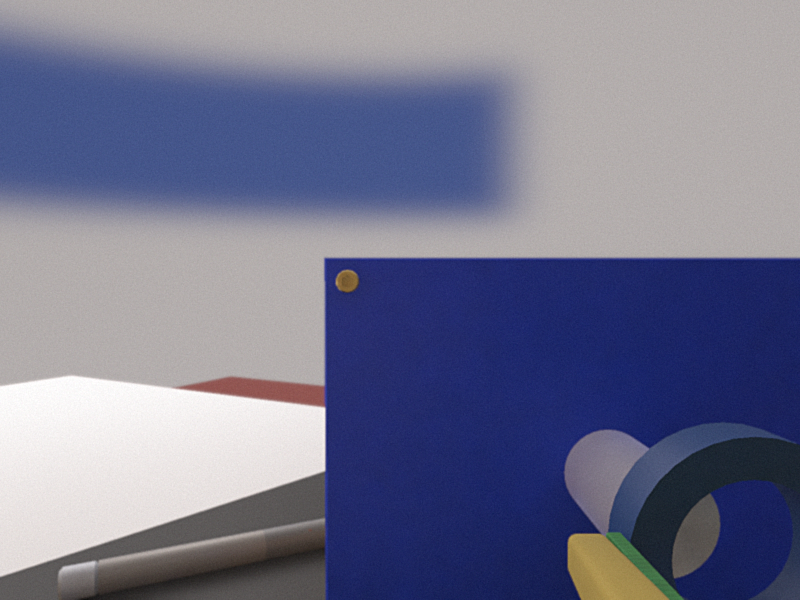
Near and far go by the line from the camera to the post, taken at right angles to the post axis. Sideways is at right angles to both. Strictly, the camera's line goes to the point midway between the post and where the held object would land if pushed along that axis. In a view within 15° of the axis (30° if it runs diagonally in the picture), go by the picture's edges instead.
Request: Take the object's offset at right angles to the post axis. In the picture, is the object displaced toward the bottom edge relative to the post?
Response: No
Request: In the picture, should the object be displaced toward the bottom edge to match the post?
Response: Yes
